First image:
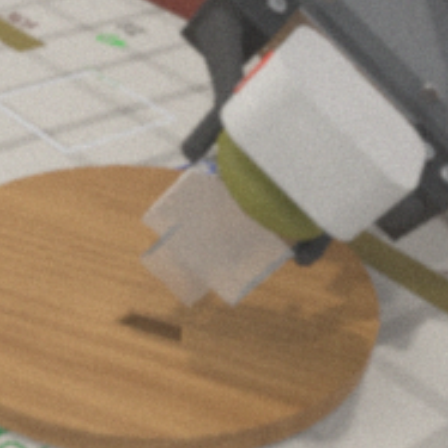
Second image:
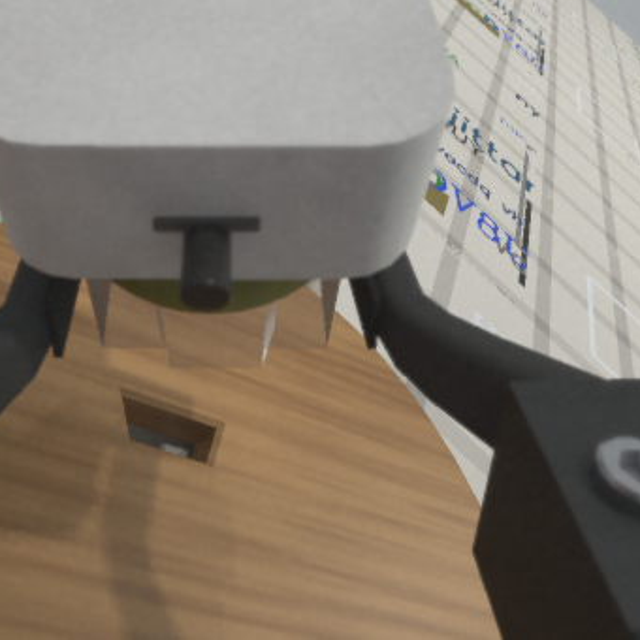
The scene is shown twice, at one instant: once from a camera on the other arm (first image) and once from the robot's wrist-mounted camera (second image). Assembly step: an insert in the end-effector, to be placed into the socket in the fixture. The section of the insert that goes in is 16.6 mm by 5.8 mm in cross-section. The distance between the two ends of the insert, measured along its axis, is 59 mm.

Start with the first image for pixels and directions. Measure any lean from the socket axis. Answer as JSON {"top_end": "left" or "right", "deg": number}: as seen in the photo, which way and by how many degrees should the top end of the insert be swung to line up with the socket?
{"top_end": "left", "deg": 34}
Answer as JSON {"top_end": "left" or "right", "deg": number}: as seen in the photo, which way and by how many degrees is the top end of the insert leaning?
{"top_end": "right", "deg": 34}
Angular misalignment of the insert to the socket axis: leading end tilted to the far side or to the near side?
far side
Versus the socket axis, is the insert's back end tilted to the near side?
yes
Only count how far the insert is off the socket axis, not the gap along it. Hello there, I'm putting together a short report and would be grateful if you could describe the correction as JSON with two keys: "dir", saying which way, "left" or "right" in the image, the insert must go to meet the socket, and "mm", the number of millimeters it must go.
{"dir": "left", "mm": 2.1}
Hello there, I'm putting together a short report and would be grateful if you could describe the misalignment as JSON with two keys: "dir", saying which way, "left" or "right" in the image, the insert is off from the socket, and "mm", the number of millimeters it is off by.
{"dir": "right", "mm": 2.1}
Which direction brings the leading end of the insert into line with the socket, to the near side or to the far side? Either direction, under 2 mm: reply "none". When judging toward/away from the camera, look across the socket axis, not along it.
far side
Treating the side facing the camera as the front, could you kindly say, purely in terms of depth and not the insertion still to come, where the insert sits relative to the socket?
In front of it
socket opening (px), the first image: (153, 323)
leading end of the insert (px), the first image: (166, 278)
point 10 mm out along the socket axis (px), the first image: (156, 291)
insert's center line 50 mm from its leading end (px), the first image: (321, 136)
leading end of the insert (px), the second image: (215, 349)
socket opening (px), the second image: (172, 429)
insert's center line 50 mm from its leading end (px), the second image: (210, 87)
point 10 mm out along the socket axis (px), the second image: (208, 399)
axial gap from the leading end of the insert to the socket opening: 16.7 mm
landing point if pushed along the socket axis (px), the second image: (155, 403)
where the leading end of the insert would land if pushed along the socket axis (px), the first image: (160, 334)
